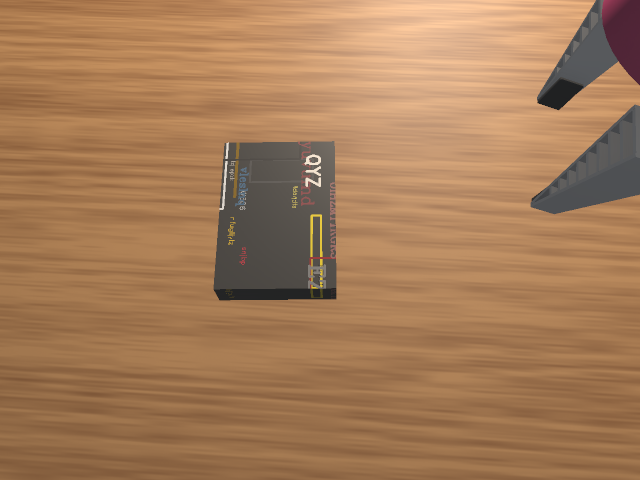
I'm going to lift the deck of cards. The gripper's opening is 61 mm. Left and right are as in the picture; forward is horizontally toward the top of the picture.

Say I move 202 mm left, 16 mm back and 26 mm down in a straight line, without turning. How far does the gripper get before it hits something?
About 143 mm
